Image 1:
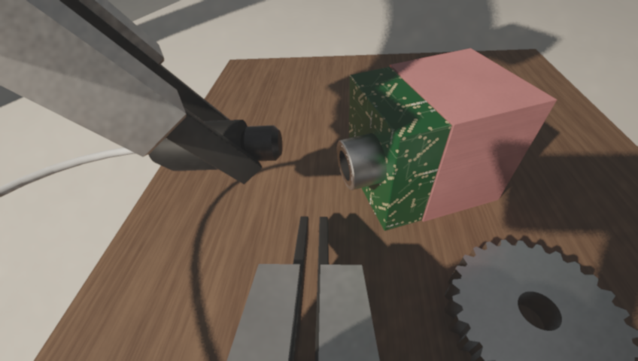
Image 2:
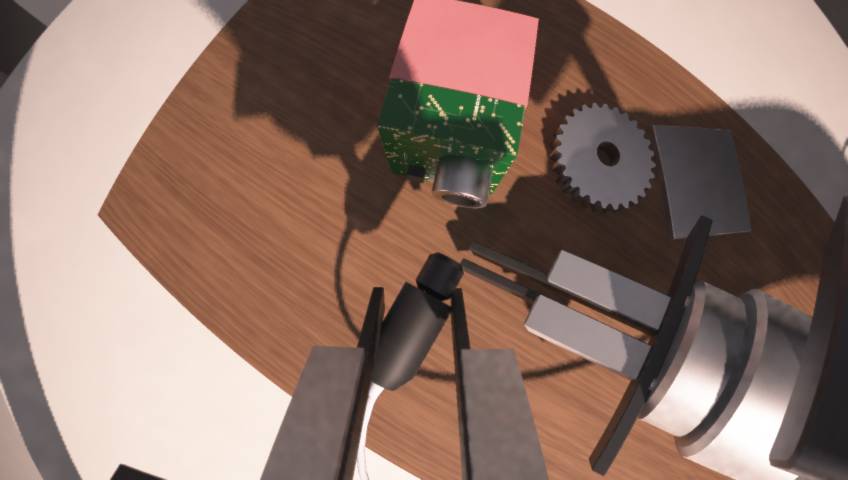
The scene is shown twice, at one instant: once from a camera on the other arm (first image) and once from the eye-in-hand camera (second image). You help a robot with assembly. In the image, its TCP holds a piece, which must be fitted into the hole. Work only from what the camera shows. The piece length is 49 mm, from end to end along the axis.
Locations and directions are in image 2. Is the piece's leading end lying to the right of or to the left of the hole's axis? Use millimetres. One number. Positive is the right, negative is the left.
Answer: 1.4
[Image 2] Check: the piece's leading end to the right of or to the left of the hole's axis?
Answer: Right
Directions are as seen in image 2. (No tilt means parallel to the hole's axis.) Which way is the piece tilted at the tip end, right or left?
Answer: Right
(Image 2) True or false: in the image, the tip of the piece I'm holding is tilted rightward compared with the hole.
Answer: True
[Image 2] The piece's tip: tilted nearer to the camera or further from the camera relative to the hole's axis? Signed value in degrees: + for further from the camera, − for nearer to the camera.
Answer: 0.9
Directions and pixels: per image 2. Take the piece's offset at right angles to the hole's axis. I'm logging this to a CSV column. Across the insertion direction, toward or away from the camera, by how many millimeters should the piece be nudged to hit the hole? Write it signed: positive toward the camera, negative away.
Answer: -21.4
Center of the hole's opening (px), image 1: [344, 165]
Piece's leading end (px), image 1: [280, 142]
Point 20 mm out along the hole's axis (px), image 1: [301, 176]
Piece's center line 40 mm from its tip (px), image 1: [178, 147]
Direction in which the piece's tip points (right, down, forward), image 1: [1.00, -0.03, -0.05]
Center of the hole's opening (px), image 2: [458, 200]
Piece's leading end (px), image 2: [449, 259]
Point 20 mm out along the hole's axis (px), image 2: [448, 247]
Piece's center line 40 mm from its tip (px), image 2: [392, 359]
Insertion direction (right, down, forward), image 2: [0.22, -0.97, 0.12]
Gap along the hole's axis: 26.2 mm
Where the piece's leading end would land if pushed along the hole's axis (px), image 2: [465, 186]
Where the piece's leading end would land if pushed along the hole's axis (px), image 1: [345, 127]
